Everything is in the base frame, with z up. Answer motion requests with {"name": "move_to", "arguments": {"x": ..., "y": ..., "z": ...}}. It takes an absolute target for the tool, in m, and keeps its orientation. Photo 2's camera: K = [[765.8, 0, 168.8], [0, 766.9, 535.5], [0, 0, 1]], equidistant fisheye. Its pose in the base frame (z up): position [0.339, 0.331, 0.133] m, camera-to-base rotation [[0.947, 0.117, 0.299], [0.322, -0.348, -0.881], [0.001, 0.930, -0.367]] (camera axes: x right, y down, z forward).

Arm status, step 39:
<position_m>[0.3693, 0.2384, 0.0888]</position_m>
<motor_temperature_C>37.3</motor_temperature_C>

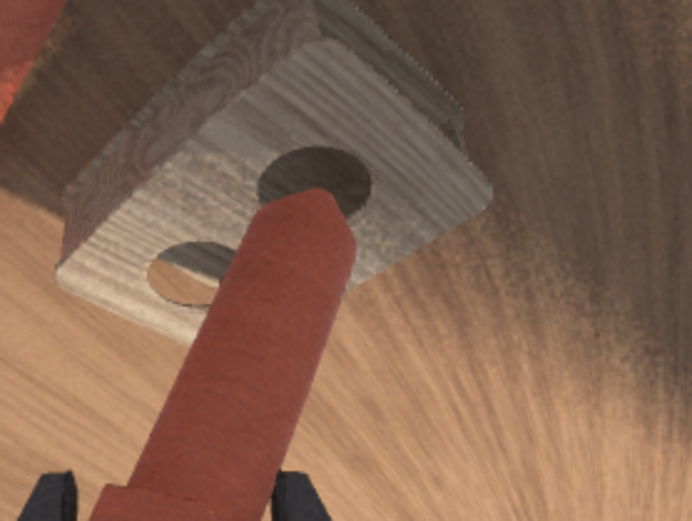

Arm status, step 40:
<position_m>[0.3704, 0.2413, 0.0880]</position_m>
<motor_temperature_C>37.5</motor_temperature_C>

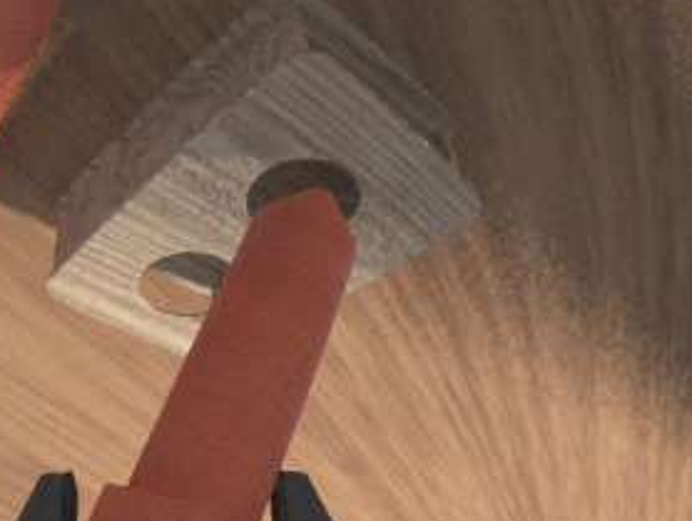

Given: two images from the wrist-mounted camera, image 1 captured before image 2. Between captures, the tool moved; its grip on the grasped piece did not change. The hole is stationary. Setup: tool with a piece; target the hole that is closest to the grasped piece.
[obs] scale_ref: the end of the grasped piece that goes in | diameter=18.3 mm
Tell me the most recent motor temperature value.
37.5 C
